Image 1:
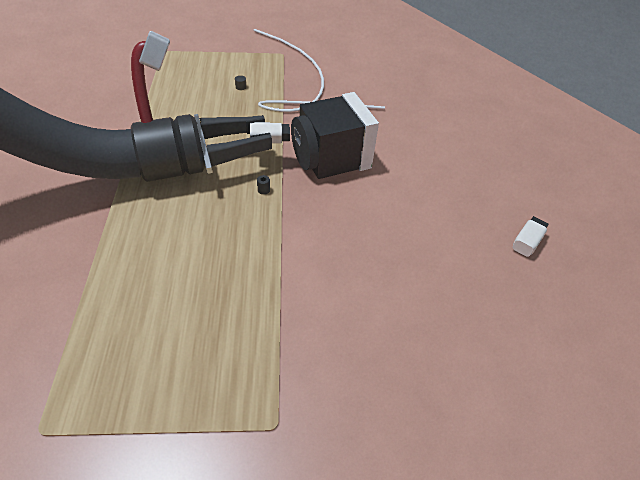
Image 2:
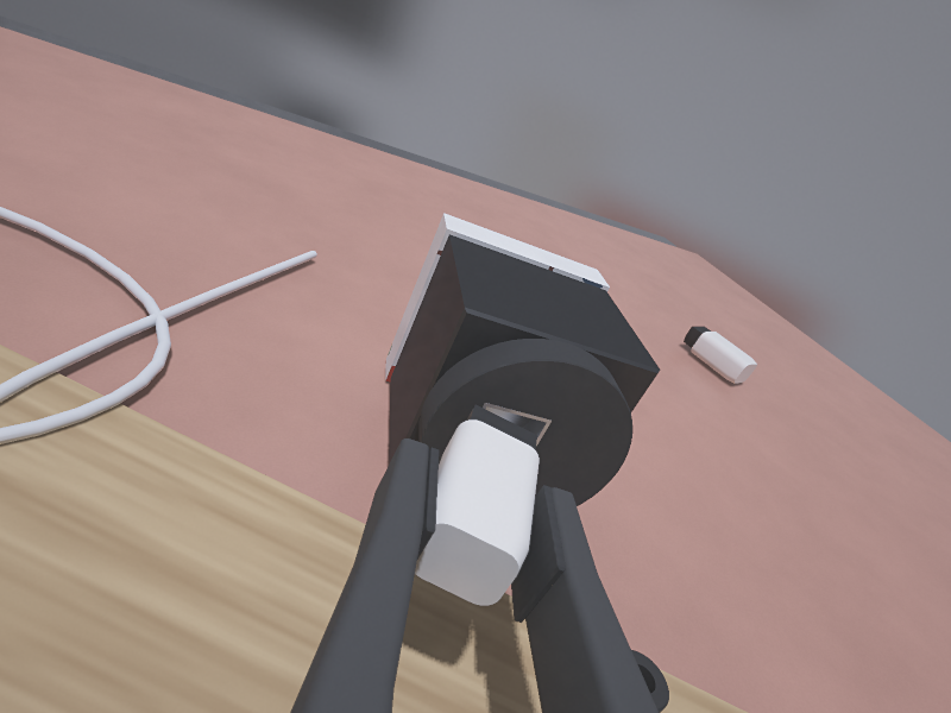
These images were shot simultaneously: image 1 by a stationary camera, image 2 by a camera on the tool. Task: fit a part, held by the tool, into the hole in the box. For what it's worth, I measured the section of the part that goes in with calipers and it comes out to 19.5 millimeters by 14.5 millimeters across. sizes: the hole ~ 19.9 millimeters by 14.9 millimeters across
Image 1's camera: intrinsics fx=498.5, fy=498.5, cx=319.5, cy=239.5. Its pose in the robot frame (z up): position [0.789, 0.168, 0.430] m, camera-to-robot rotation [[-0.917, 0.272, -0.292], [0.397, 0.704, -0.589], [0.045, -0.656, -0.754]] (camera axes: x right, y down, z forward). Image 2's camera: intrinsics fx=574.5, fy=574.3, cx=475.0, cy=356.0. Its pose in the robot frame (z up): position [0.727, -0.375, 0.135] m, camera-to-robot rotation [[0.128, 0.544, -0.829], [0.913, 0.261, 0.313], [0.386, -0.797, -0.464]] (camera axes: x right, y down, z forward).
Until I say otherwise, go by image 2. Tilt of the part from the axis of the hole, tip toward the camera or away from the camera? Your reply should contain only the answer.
Away
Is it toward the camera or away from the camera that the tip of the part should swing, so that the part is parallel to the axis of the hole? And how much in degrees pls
11 degrees toward
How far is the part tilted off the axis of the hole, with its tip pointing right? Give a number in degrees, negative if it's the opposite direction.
14
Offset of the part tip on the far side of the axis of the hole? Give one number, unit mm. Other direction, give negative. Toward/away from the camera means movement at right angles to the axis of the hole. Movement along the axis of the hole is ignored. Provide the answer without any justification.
-6.2
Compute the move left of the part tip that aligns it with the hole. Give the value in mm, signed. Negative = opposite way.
-3.7
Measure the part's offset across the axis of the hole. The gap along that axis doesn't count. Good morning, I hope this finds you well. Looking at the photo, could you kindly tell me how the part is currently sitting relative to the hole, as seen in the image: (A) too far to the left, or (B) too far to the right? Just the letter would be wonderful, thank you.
A
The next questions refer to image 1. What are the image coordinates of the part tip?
[289, 133]
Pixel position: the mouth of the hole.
[297, 137]
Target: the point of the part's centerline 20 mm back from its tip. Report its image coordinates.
[273, 133]
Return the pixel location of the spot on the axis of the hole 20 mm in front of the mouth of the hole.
[282, 140]
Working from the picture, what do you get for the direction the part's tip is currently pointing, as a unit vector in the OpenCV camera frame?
[0.99, -0.01, 0.10]
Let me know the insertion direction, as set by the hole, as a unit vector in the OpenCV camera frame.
[0.92, -0.26, 0.28]
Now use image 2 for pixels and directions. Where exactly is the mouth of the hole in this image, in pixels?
[507, 433]
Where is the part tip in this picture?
[495, 438]
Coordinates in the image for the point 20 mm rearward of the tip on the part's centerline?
[484, 480]
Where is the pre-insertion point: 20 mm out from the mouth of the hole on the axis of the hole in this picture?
[518, 480]
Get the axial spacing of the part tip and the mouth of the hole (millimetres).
8.1
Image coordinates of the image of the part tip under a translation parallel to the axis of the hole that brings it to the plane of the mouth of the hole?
[491, 420]
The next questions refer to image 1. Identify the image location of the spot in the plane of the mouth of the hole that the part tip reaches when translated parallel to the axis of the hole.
[295, 132]
